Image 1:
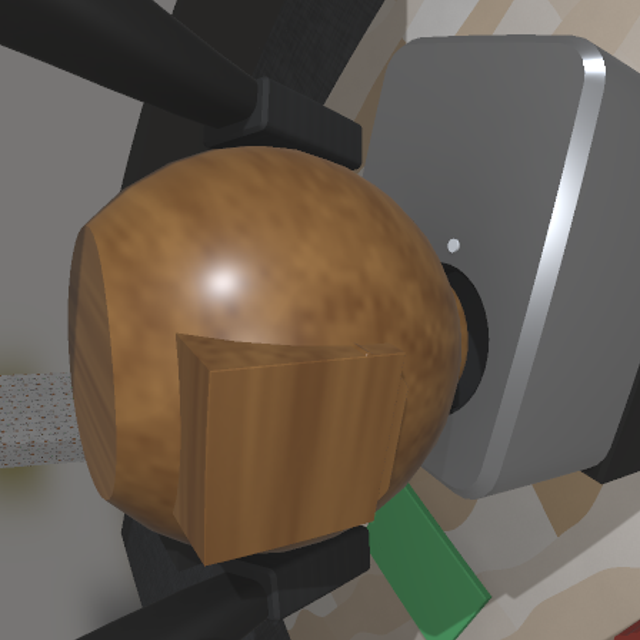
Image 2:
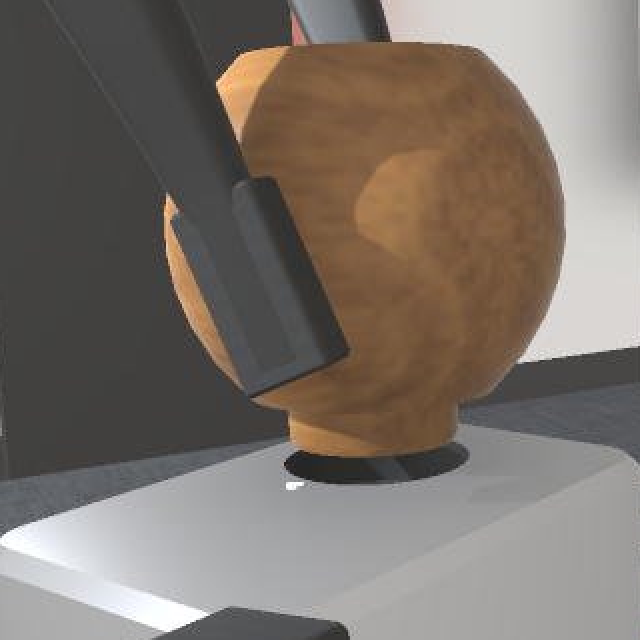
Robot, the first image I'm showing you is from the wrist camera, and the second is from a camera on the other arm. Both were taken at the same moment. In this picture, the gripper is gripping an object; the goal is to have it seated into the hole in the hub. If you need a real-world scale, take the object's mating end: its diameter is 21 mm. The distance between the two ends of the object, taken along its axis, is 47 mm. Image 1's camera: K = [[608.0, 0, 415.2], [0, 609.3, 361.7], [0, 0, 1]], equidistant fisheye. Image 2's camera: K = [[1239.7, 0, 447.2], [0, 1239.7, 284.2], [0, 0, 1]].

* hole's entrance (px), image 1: [432, 339]
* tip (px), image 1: [420, 337]
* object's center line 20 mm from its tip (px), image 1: [301, 346]
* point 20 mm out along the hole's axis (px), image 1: [317, 340]
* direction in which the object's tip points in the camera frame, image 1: [0.76, -0.08, 0.64]
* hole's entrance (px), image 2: [377, 457]
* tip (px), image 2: [374, 439]
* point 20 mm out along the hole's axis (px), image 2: [369, 300]
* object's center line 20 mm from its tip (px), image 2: [369, 279]
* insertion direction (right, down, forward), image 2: [0.04, 0.99, 0.13]
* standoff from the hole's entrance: 2.5 mm
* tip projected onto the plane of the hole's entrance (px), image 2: [375, 458]
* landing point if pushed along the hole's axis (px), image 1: [432, 337]
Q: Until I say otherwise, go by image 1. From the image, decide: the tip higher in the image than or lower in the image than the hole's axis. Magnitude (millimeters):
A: 0.3 mm higher
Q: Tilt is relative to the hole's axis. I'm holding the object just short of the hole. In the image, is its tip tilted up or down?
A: Up
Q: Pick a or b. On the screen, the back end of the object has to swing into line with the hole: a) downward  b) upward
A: b
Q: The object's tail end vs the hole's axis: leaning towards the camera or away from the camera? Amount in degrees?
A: 0 deg
